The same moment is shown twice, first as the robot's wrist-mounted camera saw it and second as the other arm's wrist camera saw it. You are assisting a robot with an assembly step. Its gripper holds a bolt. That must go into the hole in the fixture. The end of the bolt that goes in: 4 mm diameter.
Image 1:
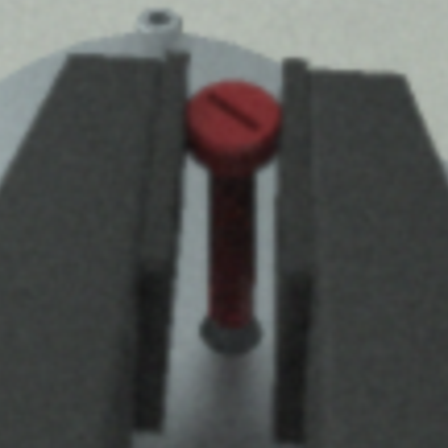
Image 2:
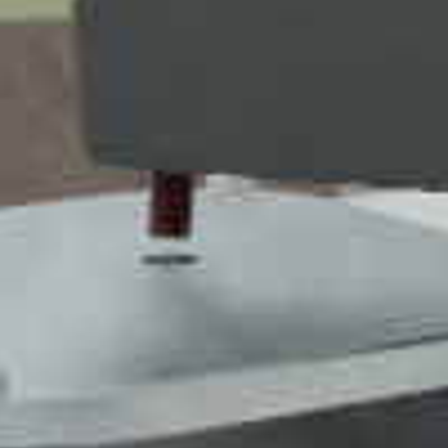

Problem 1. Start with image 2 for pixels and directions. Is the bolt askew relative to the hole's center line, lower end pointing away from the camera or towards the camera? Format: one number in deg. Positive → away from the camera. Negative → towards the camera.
4
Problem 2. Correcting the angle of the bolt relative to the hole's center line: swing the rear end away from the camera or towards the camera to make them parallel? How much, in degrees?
away, 4 deg
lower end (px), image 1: [231, 310]
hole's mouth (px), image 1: [230, 331]
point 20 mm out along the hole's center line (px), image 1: [239, 127]
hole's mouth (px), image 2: [169, 259]
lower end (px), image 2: [168, 235]
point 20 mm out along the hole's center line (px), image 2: [161, 22]
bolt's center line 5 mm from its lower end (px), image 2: [172, 177]
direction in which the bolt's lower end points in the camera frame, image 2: [-0.06, 0.92, 0.40]
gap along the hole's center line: 2.1 mm
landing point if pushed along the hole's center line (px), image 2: [169, 259]
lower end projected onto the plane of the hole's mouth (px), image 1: [230, 331]
